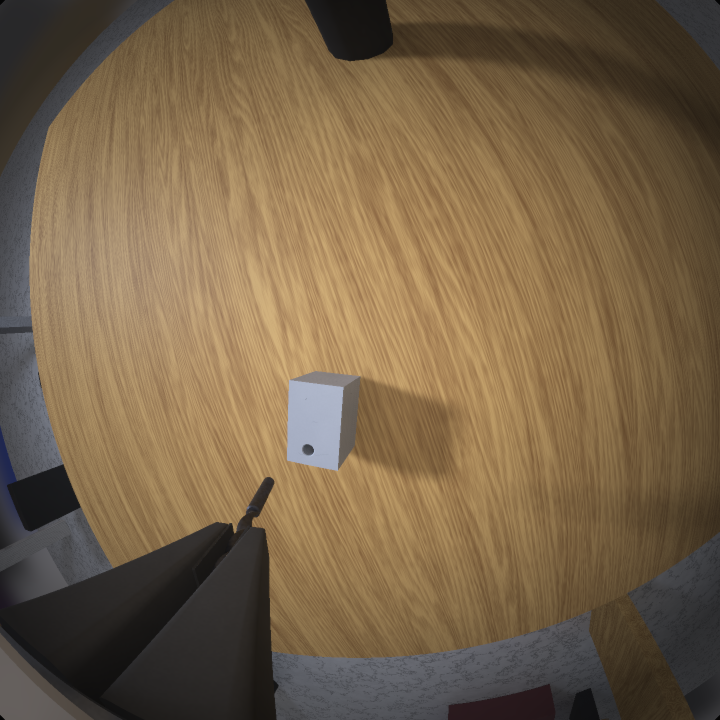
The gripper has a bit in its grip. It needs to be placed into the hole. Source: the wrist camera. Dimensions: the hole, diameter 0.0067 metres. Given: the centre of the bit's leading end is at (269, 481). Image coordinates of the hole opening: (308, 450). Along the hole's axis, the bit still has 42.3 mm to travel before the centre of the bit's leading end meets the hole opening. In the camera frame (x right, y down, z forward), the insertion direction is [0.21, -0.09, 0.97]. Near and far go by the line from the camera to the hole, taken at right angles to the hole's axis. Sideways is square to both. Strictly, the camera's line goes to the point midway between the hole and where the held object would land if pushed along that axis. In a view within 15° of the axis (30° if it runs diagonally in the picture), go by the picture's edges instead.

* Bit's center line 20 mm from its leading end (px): (259, 499)
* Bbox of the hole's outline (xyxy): [302, 444, 313, 455]
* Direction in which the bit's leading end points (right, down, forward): [-0.09, 0.02, 1.00]
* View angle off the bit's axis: 23.6°
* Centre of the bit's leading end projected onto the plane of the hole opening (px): (303, 449)
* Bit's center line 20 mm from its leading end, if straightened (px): (246, 502)
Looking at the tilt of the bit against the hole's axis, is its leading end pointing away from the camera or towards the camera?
Away
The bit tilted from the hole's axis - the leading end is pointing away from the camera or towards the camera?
Away
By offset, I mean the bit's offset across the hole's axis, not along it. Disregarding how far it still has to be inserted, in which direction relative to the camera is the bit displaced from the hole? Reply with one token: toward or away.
away
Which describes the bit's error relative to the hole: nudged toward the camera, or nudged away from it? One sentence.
It's nudged away from the camera.
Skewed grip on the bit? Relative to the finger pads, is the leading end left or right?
Left
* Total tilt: 18.6°
